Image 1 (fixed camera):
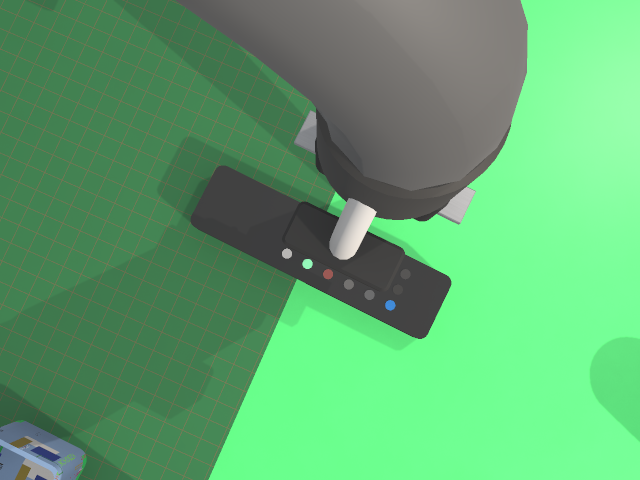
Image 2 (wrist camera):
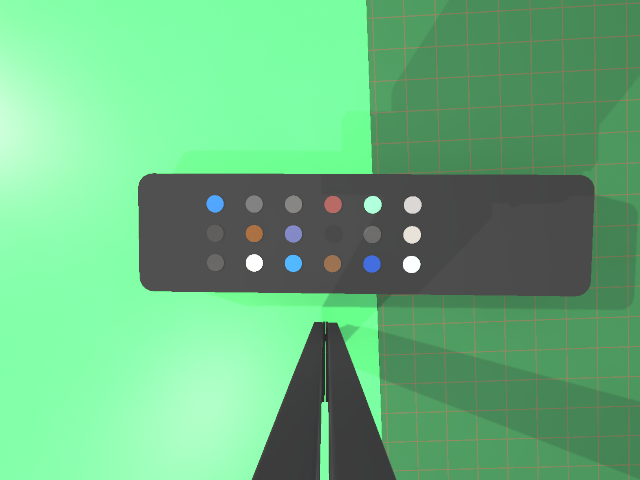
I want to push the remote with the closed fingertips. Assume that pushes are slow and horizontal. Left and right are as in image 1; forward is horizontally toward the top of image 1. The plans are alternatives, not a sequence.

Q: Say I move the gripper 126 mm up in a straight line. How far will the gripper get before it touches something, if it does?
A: All the way

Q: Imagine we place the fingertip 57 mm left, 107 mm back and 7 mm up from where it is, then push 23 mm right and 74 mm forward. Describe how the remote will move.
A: It slides along with almost no turn.

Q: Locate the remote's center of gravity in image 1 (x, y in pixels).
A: (320, 252)

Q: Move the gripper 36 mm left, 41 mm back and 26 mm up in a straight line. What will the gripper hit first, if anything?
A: The remote

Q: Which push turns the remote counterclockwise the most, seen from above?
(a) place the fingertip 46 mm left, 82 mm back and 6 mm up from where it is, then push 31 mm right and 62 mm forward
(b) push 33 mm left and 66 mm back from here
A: (a)

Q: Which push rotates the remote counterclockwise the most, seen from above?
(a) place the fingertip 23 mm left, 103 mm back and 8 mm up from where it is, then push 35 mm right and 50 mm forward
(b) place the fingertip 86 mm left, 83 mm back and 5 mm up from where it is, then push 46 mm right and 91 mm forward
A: (a)

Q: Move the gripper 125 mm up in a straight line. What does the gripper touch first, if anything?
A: Nothing

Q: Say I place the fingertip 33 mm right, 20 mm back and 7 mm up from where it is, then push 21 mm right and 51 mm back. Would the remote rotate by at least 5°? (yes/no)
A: yes

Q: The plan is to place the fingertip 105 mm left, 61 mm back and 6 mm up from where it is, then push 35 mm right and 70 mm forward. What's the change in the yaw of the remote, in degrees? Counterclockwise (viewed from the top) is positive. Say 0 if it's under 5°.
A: -31

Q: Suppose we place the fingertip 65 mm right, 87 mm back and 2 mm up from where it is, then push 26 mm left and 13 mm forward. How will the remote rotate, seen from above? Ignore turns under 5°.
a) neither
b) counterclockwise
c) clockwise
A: a

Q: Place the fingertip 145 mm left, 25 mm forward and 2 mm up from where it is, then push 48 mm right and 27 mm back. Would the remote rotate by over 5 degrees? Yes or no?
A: No

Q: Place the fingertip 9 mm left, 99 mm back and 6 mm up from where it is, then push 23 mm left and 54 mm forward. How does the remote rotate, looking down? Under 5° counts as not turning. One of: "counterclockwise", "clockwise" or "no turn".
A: counterclockwise

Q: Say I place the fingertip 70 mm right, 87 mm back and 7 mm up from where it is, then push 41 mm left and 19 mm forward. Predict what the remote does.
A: It slides along with almost no turn.

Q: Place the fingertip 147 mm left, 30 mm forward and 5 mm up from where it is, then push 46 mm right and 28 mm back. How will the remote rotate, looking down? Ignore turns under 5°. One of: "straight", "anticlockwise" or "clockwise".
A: straight

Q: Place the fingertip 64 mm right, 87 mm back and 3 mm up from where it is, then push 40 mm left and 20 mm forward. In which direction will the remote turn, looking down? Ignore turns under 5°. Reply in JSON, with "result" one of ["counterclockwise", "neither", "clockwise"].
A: {"result": "neither"}
